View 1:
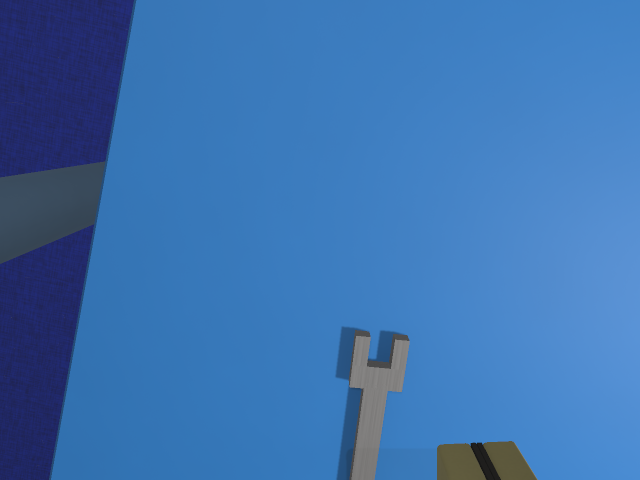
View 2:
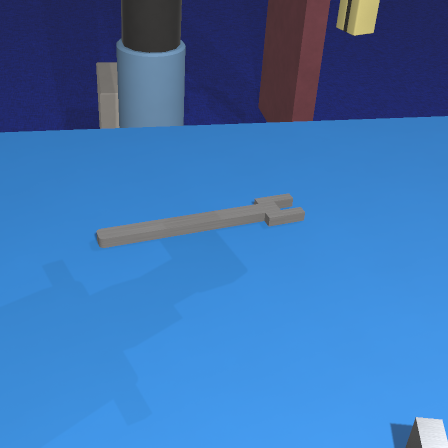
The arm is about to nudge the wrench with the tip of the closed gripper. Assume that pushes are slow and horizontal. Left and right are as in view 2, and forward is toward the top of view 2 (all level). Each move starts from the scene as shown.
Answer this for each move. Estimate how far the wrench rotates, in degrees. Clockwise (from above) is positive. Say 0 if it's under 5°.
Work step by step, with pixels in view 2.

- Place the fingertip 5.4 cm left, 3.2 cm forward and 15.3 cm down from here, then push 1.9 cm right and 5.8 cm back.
Center of mass: (211, 220)
Path: (261, 183) to (286, 219)
Looking along the push, its line passes 6.2 cm left of the center of mass.
Pushing on the left turns it clockwise.
Answer: 23

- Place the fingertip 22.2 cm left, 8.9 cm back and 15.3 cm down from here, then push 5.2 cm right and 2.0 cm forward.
Center of mass: (211, 220)
Path: (46, 254) to (119, 241)
Looking along the push, its line passes 0.8 cm right of the center of mass.
The fingertip meets that side 35° from head-on, so it slides along it, and the force ends up near the center of mass.
Answer: 0

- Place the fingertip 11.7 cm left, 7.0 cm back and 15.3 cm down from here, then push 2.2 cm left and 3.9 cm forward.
Center of mass: (211, 220)
Path: (186, 245) to (162, 216)
Looking along the push, its line passes 3.4 cm left of the center of mass.
Pushing on the left turns it clockwise.
Answer: 23

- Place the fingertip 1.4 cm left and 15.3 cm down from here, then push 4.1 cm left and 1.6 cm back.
Center of mass: (211, 220)
Path: (308, 204) to (262, 211)
Looking along the push, its line passes 0.1 cm right of the center of mass.
That leaves almost no lever to turn it.
Answer: 0

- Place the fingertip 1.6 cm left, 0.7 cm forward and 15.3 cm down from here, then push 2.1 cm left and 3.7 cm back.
Center of mass: (211, 220)
Path: (305, 199) to (285, 222)
Looking along the push, its line passes 5.3 cm left of the center of mass.
Pushing on the left turns it clockwise.
Answer: 12
